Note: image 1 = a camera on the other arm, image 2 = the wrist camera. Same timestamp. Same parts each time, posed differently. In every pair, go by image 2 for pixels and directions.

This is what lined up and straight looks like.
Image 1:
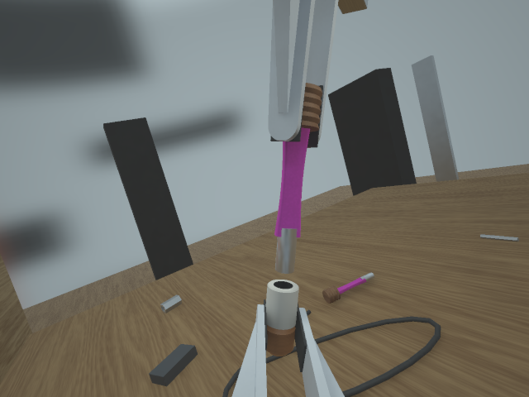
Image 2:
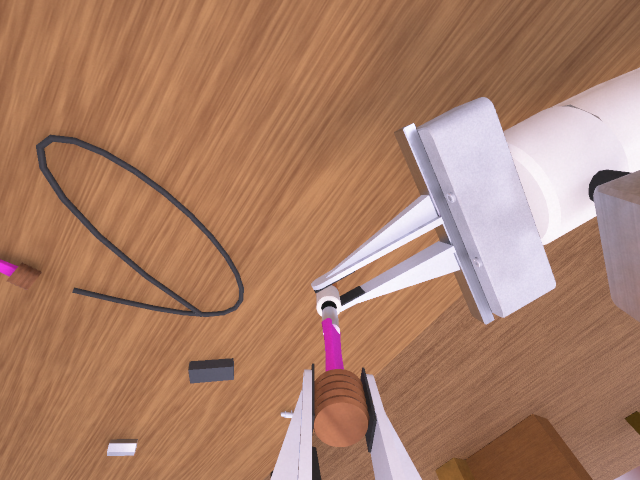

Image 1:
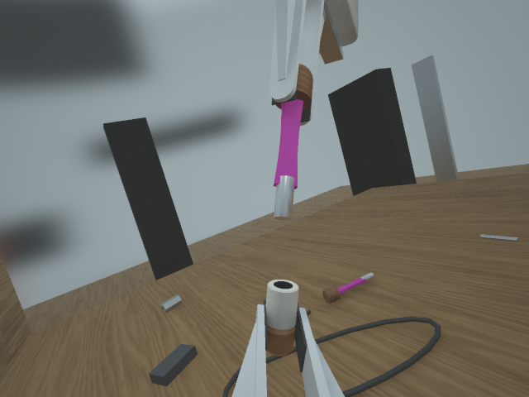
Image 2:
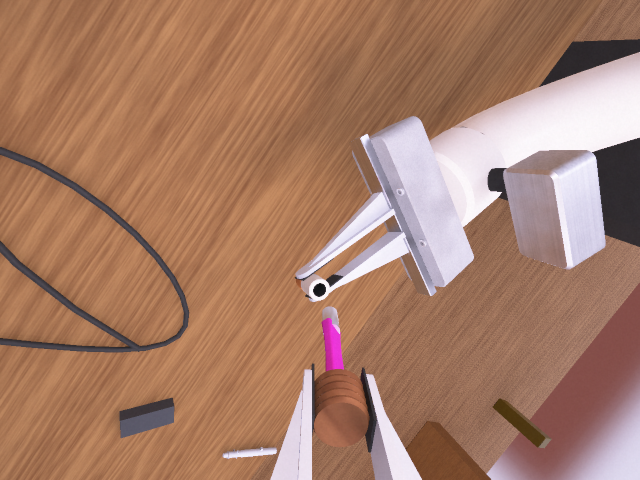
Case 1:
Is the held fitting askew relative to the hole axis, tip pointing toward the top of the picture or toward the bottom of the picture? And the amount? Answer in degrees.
Up, 7 degrees

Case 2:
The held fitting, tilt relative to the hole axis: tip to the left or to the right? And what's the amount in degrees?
Right, 19 degrees

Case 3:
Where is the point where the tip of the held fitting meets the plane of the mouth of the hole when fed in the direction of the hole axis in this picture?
(312, 298)

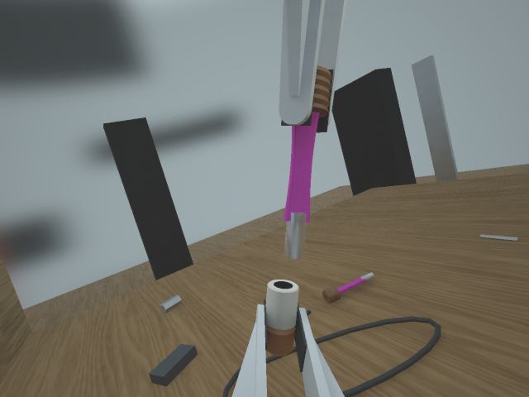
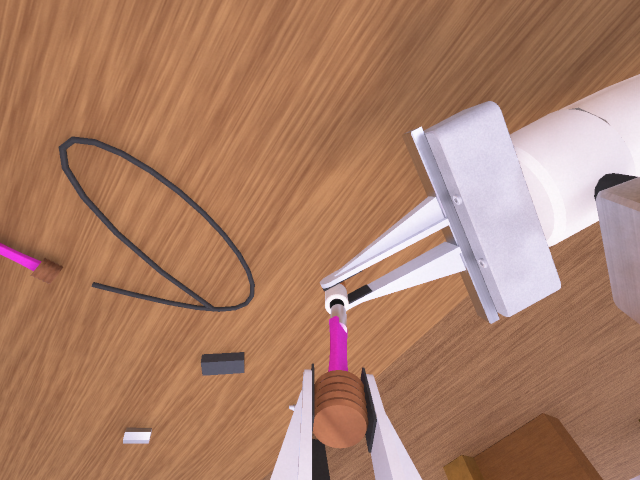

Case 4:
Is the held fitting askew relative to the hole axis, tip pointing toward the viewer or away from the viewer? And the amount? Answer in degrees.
Toward, 1 degree

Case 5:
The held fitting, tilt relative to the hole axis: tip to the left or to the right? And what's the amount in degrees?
Right, 2 degrees

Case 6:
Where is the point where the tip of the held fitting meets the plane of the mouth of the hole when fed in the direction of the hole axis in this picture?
(337, 299)

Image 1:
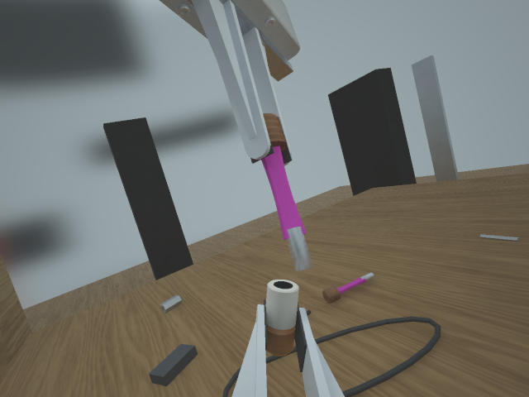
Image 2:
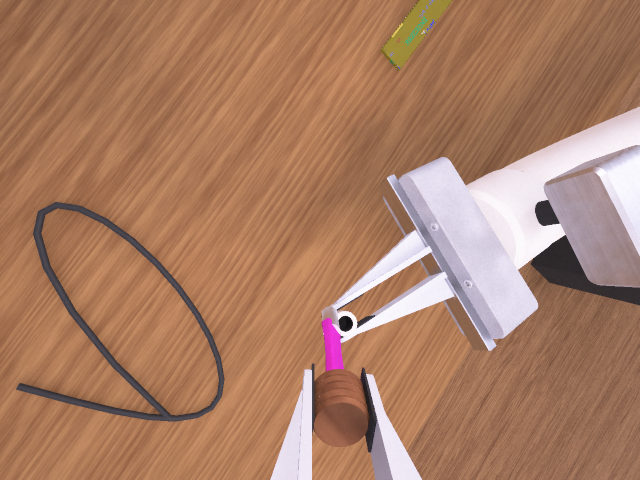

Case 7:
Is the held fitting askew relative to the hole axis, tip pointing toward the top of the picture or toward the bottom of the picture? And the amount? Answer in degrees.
Up, 26 degrees

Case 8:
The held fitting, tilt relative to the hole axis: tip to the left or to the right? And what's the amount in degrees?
Right, 8 degrees

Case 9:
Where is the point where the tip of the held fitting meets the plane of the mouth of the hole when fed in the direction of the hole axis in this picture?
(327, 313)

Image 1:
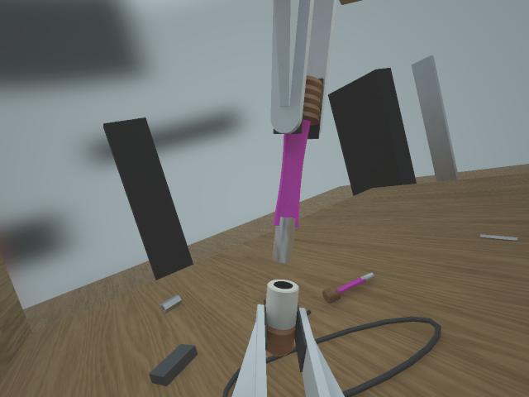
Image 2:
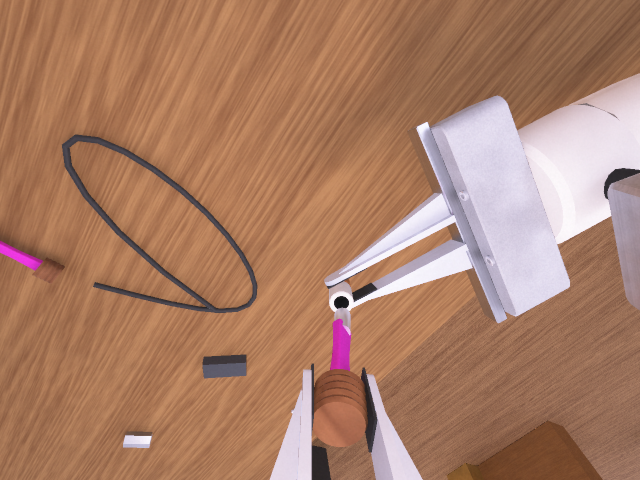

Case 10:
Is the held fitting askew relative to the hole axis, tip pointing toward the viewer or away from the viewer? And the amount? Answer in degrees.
Away, 1 degree

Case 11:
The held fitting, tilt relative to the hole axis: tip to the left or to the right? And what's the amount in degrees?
Right, 4 degrees

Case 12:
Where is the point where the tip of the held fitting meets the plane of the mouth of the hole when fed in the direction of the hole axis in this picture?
(341, 305)

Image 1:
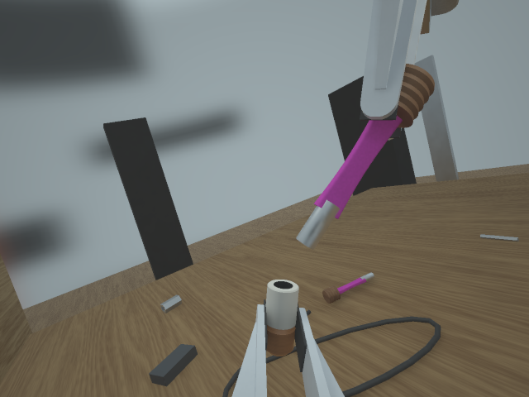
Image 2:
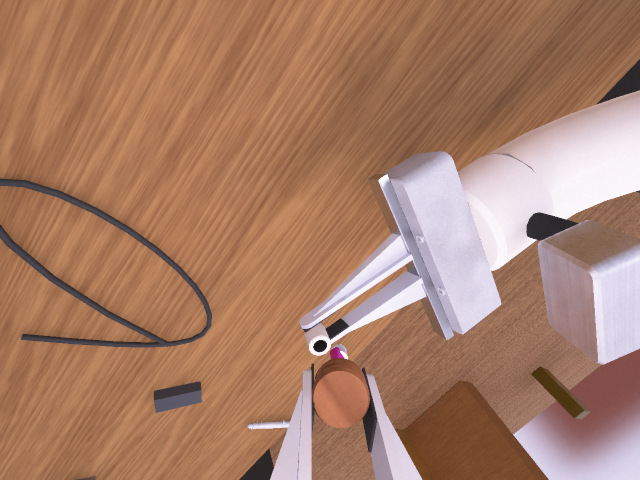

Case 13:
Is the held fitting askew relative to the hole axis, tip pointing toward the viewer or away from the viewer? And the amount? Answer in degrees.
Away, 28 degrees

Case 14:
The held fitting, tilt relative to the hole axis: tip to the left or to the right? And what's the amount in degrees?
Right, 5 degrees

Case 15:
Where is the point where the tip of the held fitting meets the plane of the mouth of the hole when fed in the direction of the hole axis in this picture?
(329, 331)
